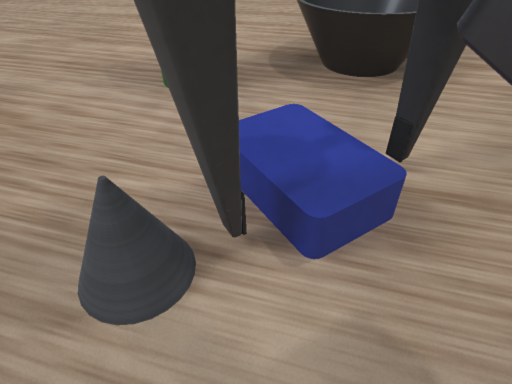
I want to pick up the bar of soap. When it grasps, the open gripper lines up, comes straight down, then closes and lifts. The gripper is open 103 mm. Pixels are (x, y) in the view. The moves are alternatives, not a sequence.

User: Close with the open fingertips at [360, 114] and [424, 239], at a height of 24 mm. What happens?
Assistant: It slips out as the fingers close.

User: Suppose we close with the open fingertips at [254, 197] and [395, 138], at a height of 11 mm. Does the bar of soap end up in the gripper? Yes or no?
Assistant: Yes

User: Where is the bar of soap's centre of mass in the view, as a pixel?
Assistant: [302, 169]

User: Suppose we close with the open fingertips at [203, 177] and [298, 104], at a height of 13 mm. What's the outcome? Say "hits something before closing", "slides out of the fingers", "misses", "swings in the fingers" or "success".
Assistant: slides out of the fingers

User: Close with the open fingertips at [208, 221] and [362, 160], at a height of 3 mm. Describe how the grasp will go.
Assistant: It's held firmly, and lifts cleanly.

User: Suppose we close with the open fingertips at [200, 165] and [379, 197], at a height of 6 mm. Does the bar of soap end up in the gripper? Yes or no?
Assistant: No

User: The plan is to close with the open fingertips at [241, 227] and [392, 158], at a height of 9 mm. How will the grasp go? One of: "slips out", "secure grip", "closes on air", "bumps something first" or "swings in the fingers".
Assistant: secure grip

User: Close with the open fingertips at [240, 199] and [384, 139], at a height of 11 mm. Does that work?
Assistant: Yes.

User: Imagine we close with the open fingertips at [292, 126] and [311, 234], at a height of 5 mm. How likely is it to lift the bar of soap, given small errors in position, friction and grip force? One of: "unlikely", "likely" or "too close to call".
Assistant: unlikely

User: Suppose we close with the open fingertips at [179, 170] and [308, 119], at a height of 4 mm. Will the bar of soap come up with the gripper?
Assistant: No.

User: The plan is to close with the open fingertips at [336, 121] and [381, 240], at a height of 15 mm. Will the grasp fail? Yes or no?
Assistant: Yes
